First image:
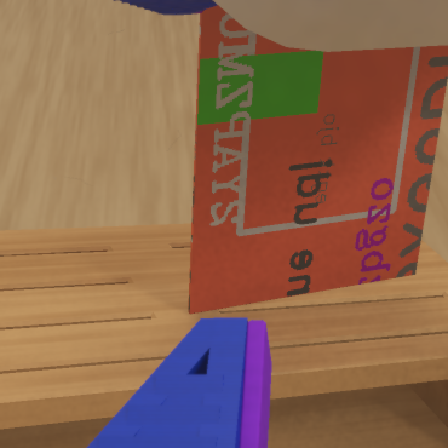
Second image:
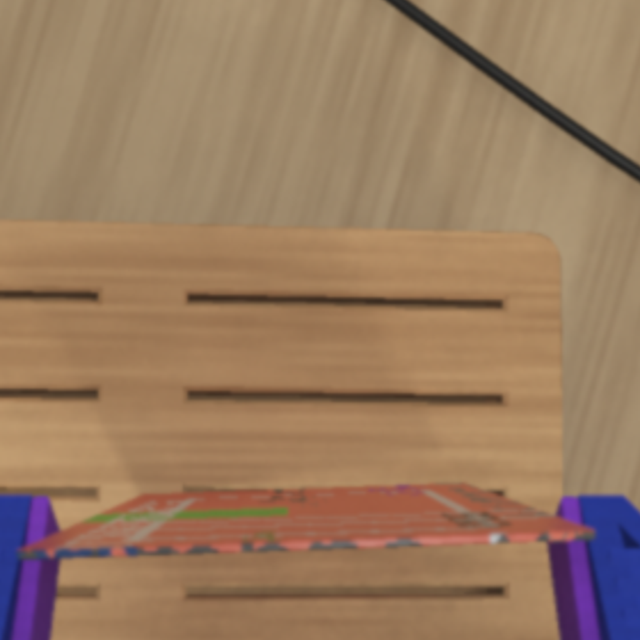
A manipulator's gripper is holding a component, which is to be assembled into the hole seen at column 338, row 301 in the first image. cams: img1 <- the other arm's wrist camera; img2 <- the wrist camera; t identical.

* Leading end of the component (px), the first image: [306, 293]
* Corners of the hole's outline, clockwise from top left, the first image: [223, 308], [439, 292], [443, 295], [225, 311]
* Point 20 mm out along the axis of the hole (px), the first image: [351, 217]
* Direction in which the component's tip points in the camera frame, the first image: [-0.12, 0.82, 0.56]
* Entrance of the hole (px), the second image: [347, 493]
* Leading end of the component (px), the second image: [303, 491]
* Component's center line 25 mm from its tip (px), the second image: [303, 501]
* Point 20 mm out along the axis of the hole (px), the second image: [364, 488]
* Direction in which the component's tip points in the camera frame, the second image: [0.00, -0.07, 1.00]
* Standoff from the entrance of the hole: 3 mm
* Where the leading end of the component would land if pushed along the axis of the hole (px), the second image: [302, 491]
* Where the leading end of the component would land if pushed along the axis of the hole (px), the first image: [305, 303]
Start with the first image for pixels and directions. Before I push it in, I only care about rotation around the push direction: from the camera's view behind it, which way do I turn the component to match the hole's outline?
Clockwise
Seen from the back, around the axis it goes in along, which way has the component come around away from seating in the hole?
Counterclockwise
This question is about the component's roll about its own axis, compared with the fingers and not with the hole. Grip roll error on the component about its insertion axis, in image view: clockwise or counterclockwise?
counterclockwise
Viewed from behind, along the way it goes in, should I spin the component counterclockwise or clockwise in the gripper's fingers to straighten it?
clockwise
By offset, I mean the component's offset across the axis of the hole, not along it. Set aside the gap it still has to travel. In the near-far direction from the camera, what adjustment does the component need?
Move it farther from the camera.
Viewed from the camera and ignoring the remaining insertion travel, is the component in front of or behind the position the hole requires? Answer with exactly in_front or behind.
in_front
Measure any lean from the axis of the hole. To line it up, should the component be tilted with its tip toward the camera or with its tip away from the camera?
Tilt it 7.4° with its tip toward the camera.
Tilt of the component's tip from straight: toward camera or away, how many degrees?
Away, 7.4°
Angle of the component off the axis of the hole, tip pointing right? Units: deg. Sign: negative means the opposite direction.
1.6
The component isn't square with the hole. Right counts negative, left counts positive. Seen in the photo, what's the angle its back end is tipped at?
1.6°
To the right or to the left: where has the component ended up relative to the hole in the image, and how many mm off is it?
To the left, 7 mm
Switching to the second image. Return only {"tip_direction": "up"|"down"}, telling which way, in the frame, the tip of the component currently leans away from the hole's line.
{"tip_direction": "up"}
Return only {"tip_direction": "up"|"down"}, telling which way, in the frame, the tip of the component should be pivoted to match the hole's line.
{"tip_direction": "down"}
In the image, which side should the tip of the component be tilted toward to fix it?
Left
